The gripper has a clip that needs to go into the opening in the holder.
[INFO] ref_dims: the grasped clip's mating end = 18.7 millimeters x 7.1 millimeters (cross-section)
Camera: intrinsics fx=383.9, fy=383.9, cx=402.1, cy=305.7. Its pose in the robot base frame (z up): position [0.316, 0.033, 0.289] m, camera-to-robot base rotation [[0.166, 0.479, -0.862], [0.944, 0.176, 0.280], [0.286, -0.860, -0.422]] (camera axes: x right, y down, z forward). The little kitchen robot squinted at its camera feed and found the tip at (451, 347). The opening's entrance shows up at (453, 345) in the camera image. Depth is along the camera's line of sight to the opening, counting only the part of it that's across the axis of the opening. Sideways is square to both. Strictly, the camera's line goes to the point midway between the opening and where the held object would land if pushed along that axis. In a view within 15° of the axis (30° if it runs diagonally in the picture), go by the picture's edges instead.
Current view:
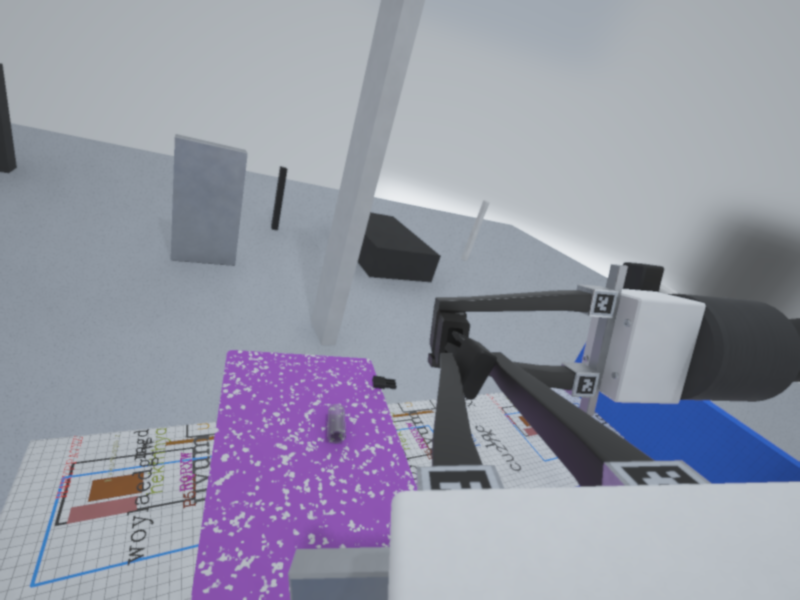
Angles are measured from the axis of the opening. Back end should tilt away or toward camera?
toward

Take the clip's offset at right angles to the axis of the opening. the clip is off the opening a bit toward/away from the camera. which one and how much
toward, 2 mm

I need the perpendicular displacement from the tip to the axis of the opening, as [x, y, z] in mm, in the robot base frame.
[0.6, 2.2, -0.4]

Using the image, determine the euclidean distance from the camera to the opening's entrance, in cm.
21.2 cm

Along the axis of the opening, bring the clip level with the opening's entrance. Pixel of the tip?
(449, 343)

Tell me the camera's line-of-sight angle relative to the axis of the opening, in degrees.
19.3

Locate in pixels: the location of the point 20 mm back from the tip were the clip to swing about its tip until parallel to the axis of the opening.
(456, 360)

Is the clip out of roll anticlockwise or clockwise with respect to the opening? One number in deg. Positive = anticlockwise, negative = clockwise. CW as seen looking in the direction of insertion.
-21.8

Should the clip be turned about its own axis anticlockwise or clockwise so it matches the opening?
anticlockwise

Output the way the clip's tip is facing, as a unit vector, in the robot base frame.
[-0.96, 0.06, -0.26]

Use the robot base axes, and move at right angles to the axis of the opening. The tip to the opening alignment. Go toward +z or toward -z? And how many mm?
0 mm

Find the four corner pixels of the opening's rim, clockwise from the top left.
(448, 327), (463, 328), (458, 363), (443, 361)

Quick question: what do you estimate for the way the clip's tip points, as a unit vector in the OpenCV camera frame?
[-0.17, -0.22, 0.96]

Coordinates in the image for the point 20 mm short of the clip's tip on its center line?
(463, 361)

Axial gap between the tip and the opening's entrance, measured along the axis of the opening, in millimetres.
7 mm

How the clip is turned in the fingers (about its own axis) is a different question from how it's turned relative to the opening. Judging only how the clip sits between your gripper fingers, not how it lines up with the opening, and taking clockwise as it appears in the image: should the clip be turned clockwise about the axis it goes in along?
No

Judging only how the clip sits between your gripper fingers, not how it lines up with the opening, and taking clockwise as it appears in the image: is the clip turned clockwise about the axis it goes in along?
Yes

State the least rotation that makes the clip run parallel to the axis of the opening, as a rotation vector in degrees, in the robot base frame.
[3, 1, -10]

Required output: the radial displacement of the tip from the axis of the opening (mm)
2
